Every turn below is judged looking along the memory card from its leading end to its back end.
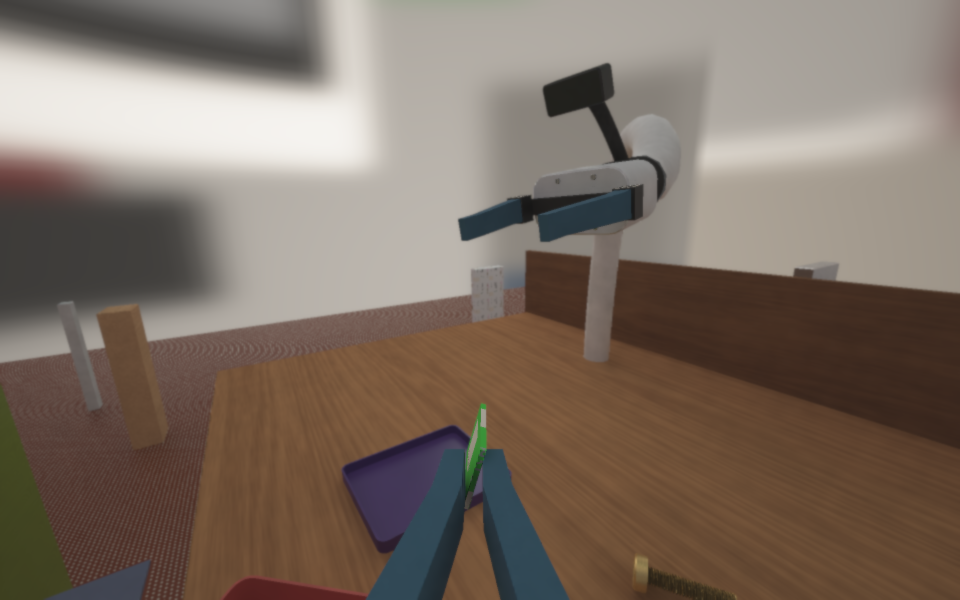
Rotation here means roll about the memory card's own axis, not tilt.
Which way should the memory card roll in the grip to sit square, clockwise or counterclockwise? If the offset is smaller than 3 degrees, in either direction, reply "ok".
Clockwise
